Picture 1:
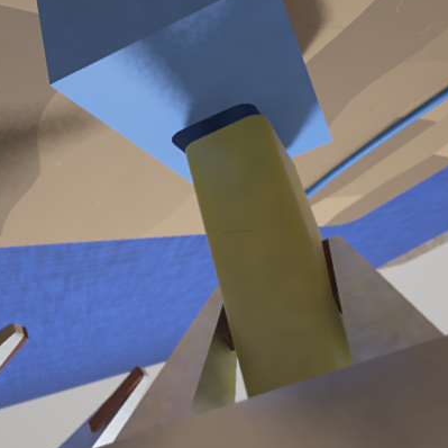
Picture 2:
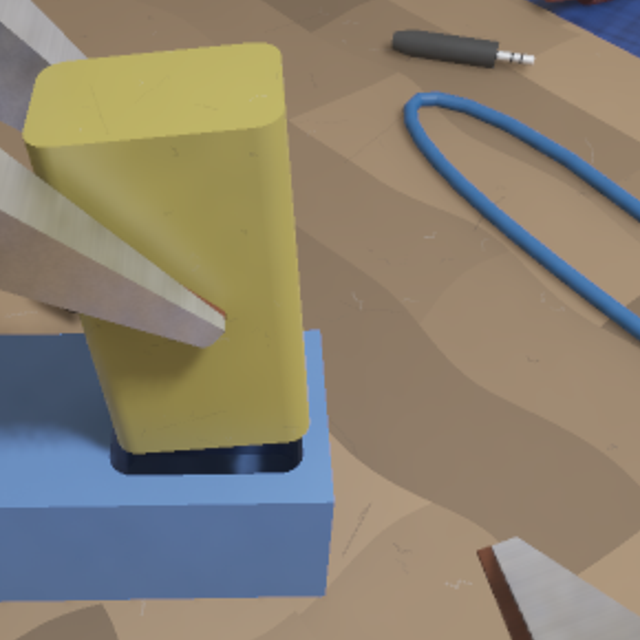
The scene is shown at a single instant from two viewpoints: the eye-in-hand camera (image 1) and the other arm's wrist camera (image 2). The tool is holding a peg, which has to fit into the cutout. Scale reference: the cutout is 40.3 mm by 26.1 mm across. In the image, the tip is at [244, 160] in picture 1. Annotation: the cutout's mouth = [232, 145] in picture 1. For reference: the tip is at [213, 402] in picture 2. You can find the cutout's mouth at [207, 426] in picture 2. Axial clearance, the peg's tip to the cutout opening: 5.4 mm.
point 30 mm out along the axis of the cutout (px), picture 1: [260, 234]
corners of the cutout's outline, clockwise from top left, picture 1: [164, 137], [250, 98], [286, 152], [219, 181]
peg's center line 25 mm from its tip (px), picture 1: [268, 231]
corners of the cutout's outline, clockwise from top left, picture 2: [116, 384], [298, 381], [304, 473], [107, 476]
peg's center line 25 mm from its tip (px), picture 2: [196, 311]
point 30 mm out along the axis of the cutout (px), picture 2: [199, 321]
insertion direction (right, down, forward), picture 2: [0.00, 0.62, 0.79]
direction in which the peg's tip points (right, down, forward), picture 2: [0.09, 0.63, 0.78]
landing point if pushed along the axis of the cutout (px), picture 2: [214, 419]
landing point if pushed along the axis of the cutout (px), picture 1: [240, 145]
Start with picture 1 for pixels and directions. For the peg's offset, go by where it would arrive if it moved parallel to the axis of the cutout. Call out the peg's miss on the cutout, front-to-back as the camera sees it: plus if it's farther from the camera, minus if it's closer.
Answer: +1.2 mm
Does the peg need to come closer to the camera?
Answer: Yes.
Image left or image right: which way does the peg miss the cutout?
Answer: Image right
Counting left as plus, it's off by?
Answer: -2.3 mm
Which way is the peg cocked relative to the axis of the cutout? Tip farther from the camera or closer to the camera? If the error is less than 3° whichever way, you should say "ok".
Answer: farther
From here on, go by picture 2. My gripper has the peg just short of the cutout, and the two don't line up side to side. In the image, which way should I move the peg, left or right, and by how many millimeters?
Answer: Left, 1.8 mm
